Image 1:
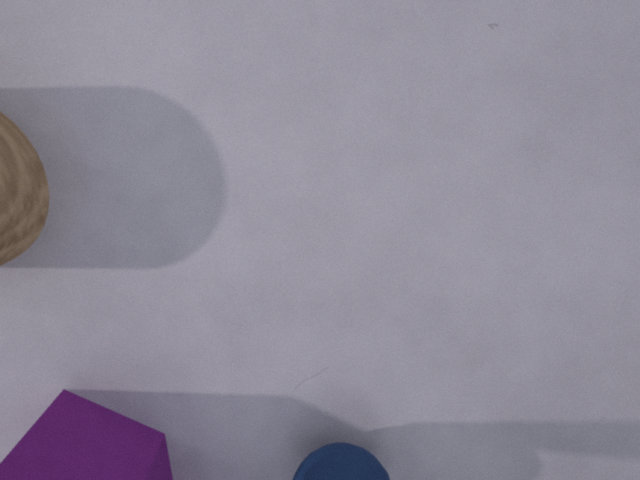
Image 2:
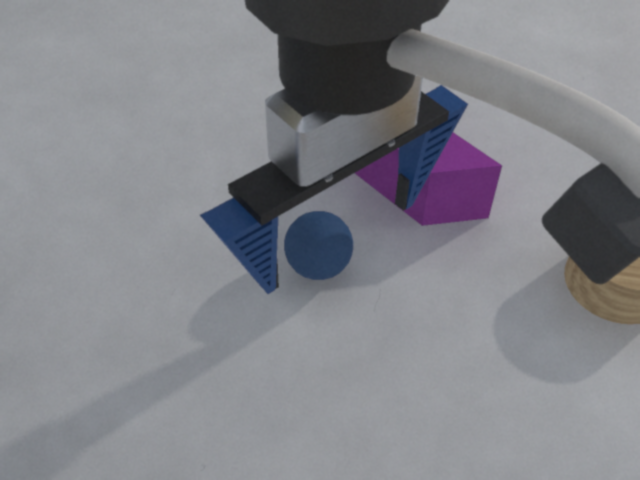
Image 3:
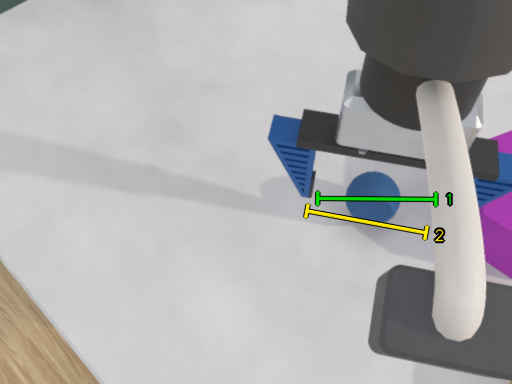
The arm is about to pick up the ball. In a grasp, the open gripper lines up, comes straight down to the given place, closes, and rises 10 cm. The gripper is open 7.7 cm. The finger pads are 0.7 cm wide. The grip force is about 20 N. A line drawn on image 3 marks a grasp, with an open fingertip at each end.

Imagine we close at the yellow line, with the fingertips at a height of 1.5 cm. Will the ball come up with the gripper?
No
